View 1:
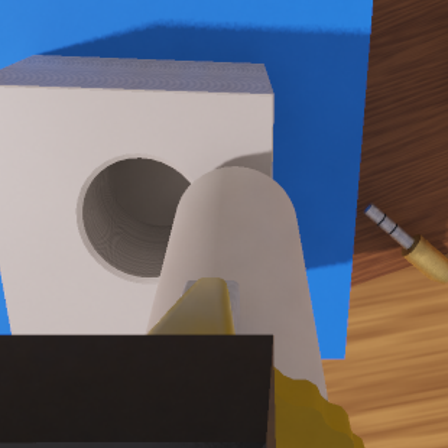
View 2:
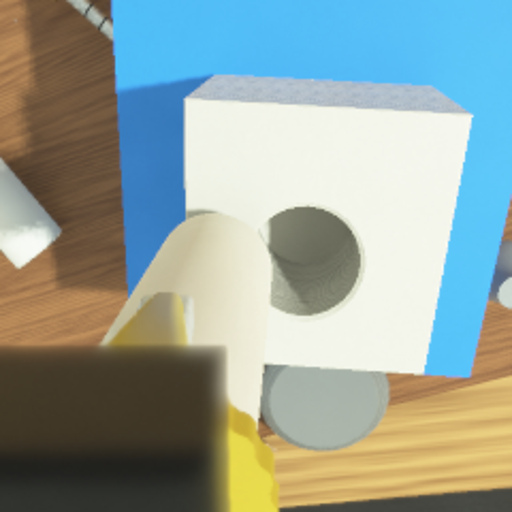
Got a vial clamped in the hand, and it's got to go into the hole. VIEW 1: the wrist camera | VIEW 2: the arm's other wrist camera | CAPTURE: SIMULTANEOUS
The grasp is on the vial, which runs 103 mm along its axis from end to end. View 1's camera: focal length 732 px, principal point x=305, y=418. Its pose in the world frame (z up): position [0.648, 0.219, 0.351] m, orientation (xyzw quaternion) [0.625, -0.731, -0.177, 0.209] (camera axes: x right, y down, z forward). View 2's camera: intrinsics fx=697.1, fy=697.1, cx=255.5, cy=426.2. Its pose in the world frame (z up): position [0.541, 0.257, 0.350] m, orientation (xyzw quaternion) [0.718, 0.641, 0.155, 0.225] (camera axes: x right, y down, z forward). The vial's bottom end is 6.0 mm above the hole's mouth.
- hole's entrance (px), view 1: x=143, y=221
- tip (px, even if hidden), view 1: x=236, y=227
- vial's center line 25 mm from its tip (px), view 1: x=235, y=267
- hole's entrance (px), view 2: x=303, y=264
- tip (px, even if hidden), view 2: x=215, y=270
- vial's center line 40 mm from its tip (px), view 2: x=196, y=327
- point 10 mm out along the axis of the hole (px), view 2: x=303, y=278
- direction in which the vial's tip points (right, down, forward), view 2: [0.05, -0.49, 0.87]
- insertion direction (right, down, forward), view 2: [0.07, -0.52, 0.85]
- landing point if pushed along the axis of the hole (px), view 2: x=218, y=262
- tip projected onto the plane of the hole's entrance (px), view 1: x=236, y=220
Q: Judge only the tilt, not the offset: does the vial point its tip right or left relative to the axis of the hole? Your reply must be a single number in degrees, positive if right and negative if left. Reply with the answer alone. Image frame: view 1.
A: 0.5
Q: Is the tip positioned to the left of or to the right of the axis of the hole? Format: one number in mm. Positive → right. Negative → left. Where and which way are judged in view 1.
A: 21.7
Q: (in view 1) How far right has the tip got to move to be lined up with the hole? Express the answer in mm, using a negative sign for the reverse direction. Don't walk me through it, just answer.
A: -21.7
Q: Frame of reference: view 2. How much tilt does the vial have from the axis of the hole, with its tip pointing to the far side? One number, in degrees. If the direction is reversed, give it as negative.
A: 2.3
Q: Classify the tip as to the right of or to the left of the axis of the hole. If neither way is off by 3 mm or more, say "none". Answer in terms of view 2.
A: left
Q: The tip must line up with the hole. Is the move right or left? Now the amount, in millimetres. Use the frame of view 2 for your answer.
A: right, 22.0 mm
